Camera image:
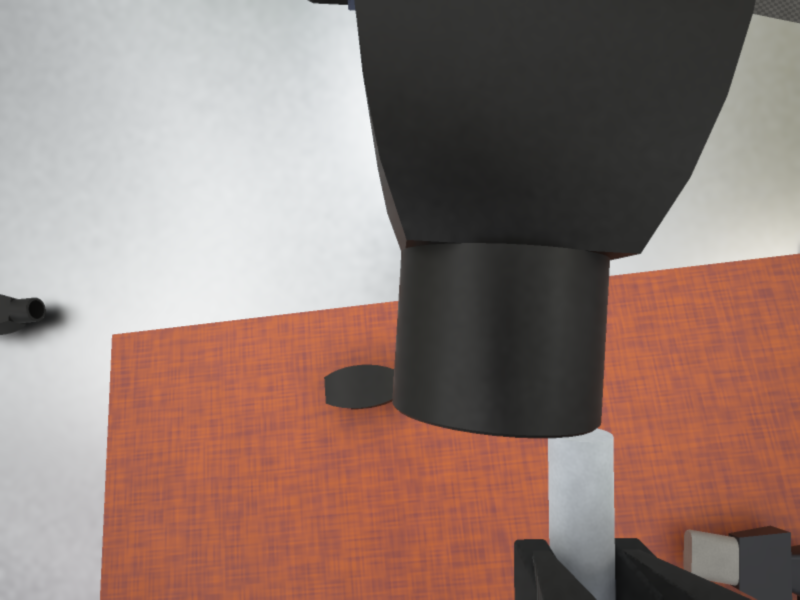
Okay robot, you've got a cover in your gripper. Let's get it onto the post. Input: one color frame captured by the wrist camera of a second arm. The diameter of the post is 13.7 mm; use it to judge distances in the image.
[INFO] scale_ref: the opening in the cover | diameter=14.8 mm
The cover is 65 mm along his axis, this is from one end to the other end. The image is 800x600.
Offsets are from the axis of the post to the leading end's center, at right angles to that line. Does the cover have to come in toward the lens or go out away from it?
out
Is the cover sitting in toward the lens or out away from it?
in
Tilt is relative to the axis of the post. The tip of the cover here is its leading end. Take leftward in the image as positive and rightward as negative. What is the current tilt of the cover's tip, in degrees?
4°
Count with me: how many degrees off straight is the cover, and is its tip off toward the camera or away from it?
2 degrees, toward the camera.
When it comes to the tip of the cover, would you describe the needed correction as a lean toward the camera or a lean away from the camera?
Away
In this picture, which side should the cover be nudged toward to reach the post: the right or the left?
It should be nudged toward the right.
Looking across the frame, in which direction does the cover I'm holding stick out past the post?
To the left.
